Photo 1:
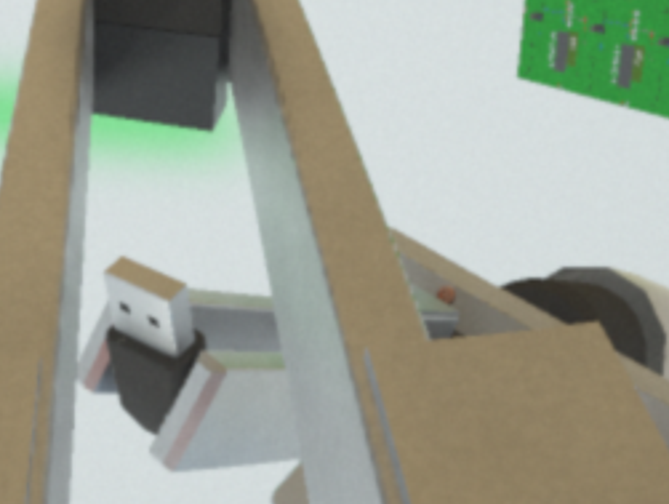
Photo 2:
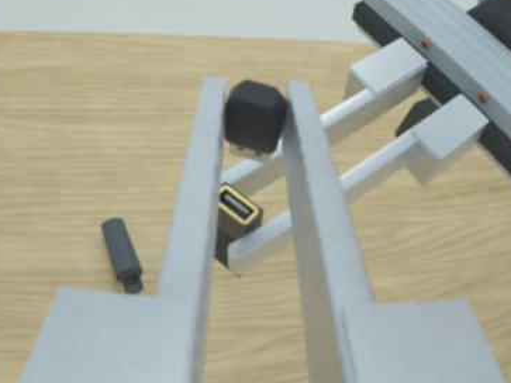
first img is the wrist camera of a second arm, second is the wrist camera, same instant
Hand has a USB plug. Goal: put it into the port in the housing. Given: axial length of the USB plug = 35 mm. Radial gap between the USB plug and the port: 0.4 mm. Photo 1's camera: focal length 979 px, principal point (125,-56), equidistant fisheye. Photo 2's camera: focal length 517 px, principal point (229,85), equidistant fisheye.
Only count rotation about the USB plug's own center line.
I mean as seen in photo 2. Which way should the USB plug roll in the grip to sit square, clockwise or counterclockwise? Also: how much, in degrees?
15° counterclockwise
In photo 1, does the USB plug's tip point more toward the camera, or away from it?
Toward
